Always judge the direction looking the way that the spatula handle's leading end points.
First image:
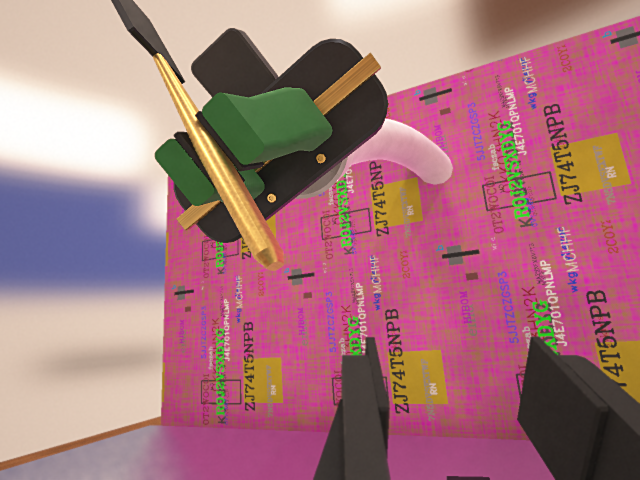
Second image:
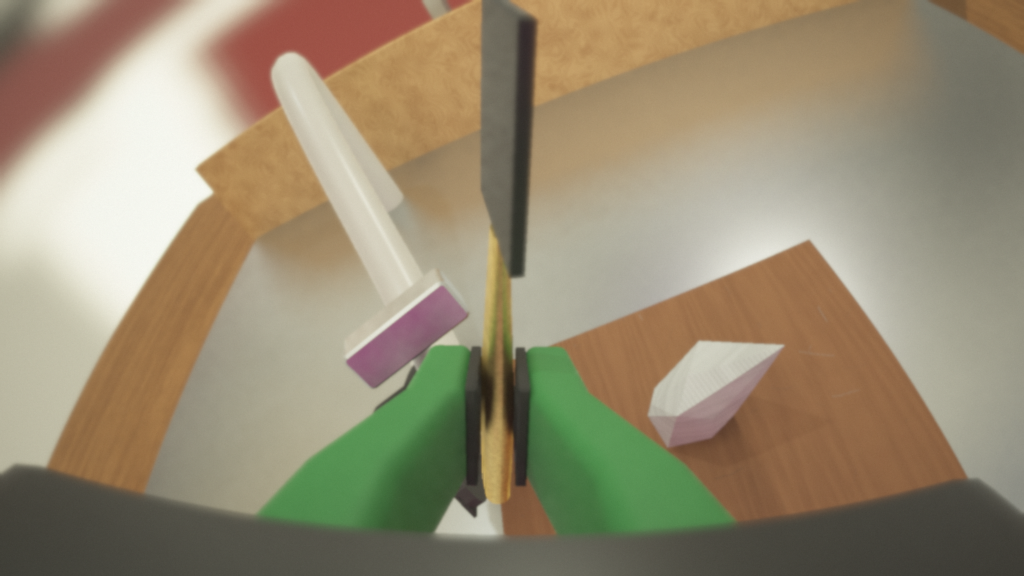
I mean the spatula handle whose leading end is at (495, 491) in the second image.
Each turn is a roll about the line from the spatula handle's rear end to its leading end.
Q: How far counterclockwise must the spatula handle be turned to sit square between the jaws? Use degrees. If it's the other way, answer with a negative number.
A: -10.9
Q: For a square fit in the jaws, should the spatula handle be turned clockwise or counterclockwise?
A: Clockwise
